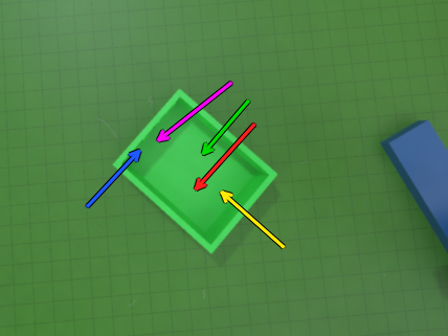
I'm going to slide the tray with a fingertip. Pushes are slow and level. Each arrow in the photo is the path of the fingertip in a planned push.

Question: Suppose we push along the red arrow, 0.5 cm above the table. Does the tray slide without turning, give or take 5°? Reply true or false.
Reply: false
